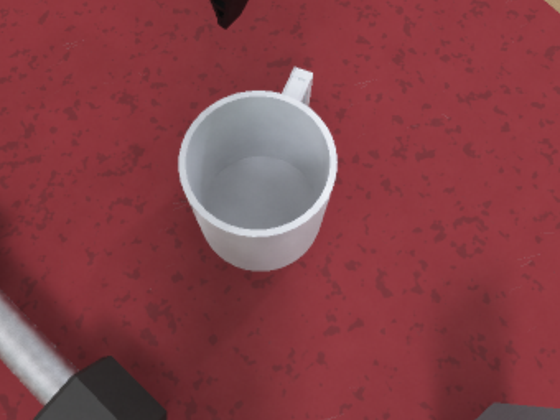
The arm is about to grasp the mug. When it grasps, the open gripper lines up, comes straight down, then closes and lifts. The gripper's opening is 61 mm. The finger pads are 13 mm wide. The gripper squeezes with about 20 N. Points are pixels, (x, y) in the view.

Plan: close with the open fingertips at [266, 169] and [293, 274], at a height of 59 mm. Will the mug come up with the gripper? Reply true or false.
true
